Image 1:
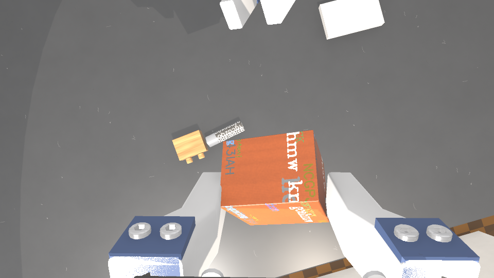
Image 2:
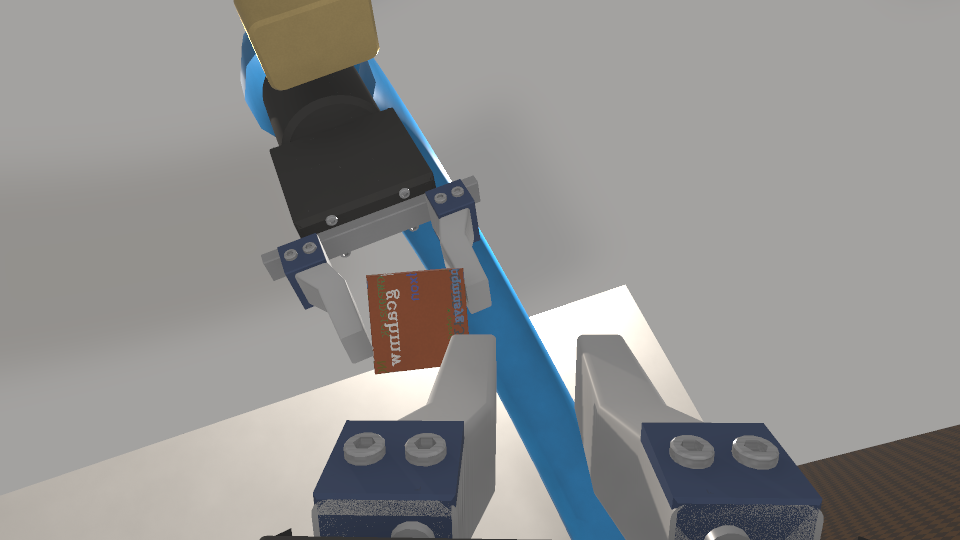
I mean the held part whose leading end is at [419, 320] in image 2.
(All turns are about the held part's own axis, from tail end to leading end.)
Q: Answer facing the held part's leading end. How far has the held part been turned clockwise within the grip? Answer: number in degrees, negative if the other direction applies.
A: 17

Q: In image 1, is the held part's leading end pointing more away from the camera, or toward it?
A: away
